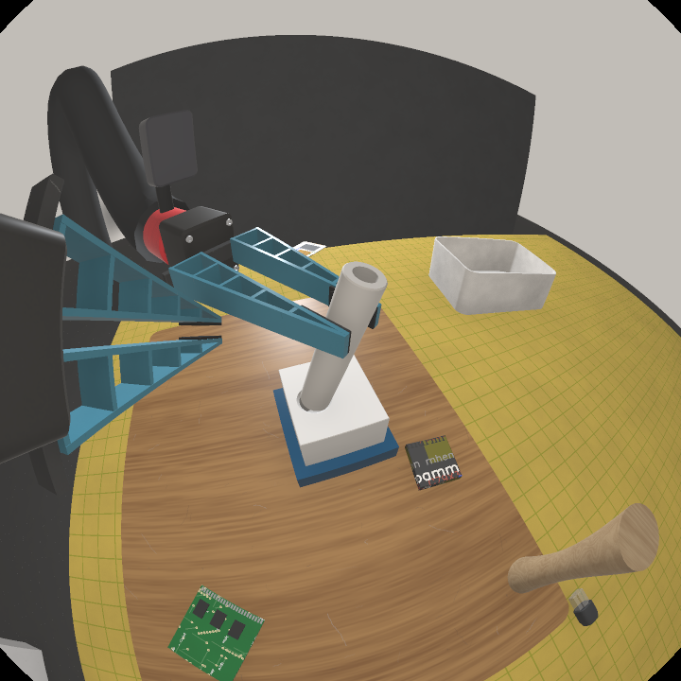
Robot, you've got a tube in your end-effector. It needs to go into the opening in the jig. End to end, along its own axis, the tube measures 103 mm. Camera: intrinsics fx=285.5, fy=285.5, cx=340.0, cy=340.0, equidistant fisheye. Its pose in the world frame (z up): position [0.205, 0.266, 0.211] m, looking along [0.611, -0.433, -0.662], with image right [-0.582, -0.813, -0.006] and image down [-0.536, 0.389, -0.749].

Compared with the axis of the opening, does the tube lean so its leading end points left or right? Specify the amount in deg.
Left, 15 degrees

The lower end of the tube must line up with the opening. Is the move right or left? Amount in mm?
Left, 1 mm

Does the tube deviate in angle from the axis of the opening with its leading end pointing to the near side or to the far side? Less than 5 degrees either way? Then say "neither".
Far side

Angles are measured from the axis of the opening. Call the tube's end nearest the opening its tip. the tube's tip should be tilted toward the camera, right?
yes

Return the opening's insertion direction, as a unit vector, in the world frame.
[0.00, 0.00, -1.00]

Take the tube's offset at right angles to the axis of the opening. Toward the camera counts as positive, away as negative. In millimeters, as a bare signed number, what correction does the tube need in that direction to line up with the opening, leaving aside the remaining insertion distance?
-2

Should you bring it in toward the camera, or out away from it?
Out away from it

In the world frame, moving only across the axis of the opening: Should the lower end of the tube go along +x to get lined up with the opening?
Yes

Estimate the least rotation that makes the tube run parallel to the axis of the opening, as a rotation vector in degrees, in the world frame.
[-10, 14, 0]

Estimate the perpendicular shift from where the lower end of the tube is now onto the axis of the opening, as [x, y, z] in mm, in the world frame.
[1.8, -0.1, 0.0]
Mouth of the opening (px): (314, 398)
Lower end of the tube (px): (315, 397)
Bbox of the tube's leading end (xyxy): [300, 385, 330, 411]
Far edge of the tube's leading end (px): (314, 385)
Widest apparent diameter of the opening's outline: 31 px
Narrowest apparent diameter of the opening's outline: 24 px
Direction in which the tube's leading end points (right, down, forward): [-0.27, 0.66, 0.70]
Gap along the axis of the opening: 3 mm
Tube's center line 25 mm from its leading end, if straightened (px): (312, 373)
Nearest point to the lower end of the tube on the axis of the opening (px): (314, 395)
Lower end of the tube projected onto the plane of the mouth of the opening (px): (315, 400)
